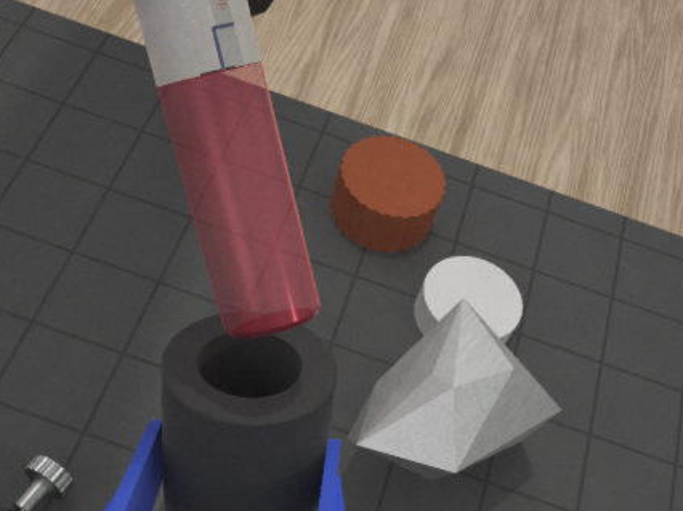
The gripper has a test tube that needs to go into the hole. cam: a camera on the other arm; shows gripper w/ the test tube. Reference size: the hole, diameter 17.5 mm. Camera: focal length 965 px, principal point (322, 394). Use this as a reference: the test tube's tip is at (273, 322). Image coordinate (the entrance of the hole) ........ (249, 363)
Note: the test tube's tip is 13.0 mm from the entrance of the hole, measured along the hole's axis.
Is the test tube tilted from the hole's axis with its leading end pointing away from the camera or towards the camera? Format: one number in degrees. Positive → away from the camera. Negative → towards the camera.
-23

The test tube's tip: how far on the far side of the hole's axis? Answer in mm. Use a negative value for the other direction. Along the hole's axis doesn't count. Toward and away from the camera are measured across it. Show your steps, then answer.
Leading end at (273, 322), hole at (249, 363)
Gap along the axis ≈ 13.0 mm
Pushed straight in, it lands at (269, 386)
Its miss has a component of 22.4 px towards the camera
Scale that way ≈ 3.93 px/mm
Offset = 22.4 / 3.93 = 5.7 mm
So: -5.7

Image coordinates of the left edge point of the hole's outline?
(197, 359)

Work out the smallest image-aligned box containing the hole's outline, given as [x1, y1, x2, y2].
[197, 331, 302, 397]

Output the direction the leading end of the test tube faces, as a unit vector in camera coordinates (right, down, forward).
[0.23, 0.92, 0.31]

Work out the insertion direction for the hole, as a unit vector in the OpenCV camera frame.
[-0.09, 0.75, 0.65]

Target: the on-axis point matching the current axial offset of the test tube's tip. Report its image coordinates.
(253, 299)

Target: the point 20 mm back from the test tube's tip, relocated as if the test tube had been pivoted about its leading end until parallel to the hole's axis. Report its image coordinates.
(282, 207)
